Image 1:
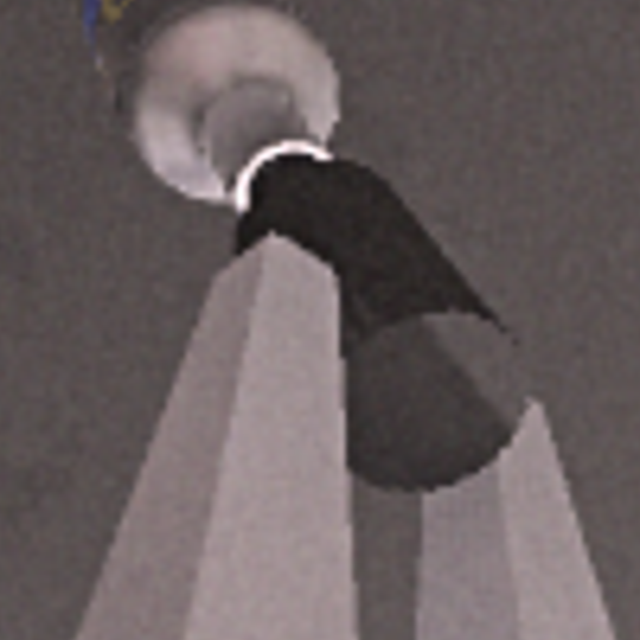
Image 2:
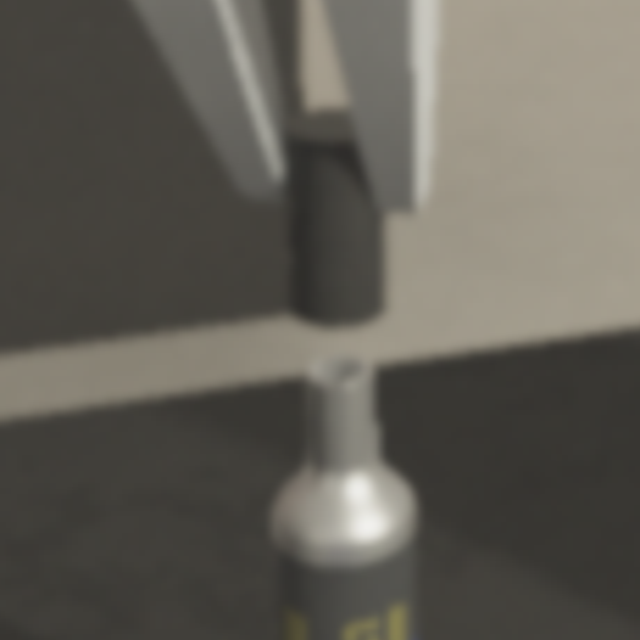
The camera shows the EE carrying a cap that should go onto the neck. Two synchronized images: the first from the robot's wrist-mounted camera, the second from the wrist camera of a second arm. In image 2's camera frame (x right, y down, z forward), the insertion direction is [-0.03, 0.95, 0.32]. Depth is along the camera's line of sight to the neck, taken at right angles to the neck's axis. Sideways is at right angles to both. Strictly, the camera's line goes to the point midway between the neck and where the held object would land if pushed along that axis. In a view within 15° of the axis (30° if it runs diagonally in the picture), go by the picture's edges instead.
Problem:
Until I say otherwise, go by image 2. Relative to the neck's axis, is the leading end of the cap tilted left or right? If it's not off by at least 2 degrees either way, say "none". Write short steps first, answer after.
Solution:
Leading end at (339, 308)
30 mm back along its center line: (334, 133)
If it were straight, that would be at (334, 133)
The difference has a component of 0.0 px right
At about 6.49 px/mm, that's 0.0 / 6.49 = 0.0 mm
Its rear end leans asin(0.0 / 30) = 0° that way
Answer: none

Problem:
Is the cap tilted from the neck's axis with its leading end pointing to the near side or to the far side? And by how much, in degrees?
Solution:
0 degrees
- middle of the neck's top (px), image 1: (290, 192)
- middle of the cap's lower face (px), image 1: (319, 237)
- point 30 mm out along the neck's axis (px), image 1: (381, 332)
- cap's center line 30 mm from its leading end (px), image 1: (423, 394)
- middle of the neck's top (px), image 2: (340, 368)
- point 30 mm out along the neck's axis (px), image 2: (336, 197)
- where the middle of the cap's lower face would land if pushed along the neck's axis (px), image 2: (340, 368)
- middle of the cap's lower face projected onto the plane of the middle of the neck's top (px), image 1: (290, 192)
